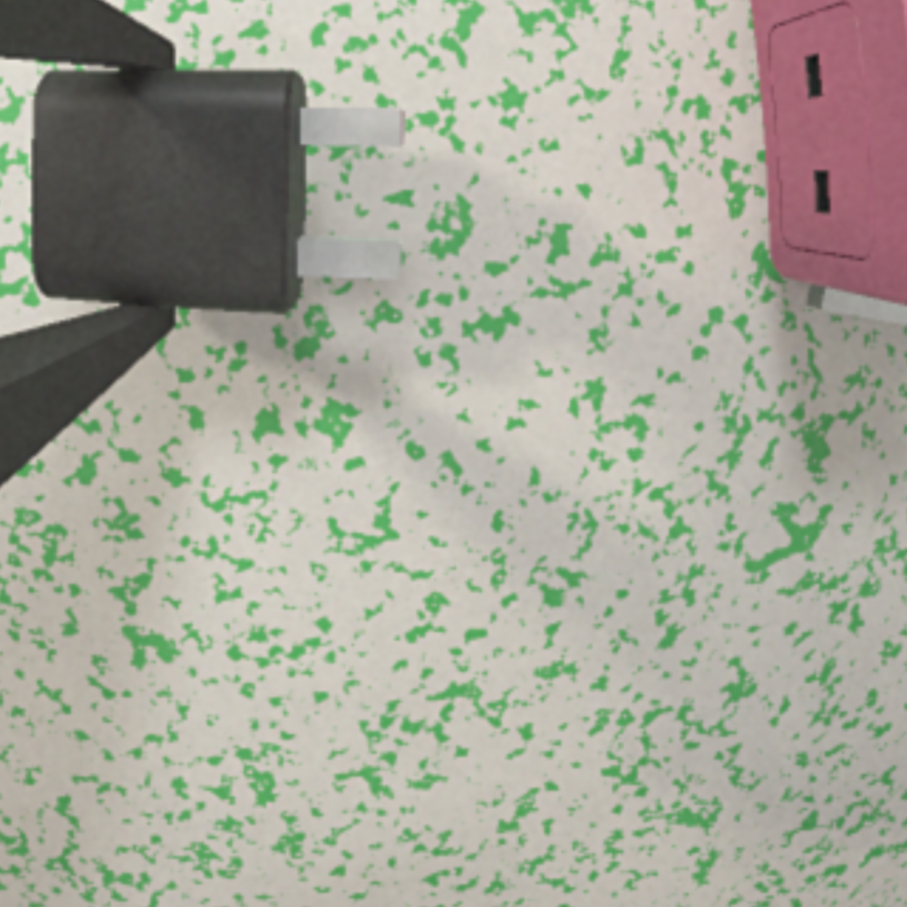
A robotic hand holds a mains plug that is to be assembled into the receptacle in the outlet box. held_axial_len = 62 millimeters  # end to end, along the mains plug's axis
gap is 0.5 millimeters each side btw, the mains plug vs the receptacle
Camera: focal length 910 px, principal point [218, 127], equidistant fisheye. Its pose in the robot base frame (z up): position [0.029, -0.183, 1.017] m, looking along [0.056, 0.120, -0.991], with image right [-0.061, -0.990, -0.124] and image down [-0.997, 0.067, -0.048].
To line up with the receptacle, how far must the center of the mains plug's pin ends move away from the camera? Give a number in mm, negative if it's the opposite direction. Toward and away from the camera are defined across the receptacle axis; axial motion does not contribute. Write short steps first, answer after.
Leading end at [403, 193], receptacle at [818, 134]
Gap along the axis ≈ 82.9 mm
Pushed straight in, it lands at [837, 157]
Its miss has a component of 17.7 px toward the camera
Scale that way ≈ 2.6 px/mm
Offset = 17.7 / 2.6 = 6.8 mm
Answer: 6.8
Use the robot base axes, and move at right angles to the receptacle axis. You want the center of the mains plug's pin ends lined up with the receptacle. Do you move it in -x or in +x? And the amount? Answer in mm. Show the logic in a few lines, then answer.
Move down in the image ≈ -4.7 mm, along [-1.00, 0.00, 0.01]
Move away from the camera ≈ 6.8 mm, along [-0.01, 0.00, -1.00]
x: -4.7 × -1.0 + 6.8 × -0.01 = 4.6 mm
Answer: +x, 4.6 mm
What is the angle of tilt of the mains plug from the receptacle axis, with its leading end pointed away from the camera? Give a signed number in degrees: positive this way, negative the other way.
-6
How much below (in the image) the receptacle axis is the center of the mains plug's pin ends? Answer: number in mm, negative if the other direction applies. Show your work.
Leading end at [403, 193], receptacle at [818, 134]
Gap along the axis ≈ 82.9 mm
Pushed straight in, it lands at [837, 157]
Its miss has a component of 25.0 px down in the image
Scale that way ≈ 5.38 px/mm
Offset = 25.0 / 5.38 = 4.6 mm
Answer: 4.6
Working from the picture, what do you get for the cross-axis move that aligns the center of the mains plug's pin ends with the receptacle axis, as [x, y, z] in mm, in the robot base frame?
[4.6, 0.0, -6.9]
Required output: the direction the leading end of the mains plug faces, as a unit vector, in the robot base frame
[-0.09, -0.99, 0.10]
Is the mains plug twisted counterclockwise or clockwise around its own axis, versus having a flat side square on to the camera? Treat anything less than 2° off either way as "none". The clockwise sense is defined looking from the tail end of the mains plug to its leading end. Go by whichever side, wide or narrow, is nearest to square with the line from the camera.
Clockwise
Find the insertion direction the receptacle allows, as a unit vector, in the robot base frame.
[0.00, -1.00, 0.00]
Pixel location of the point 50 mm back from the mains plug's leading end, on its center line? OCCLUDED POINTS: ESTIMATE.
[117, 185]
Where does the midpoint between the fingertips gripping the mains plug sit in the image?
[163, 185]
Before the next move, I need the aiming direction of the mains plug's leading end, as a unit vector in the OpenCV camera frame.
[0.97, 0.02, -0.22]
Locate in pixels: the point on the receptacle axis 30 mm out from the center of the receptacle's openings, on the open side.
[681, 145]
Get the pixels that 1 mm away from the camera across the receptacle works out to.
2.5
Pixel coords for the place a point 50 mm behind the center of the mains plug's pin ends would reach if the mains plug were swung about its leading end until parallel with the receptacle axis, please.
[109, 211]
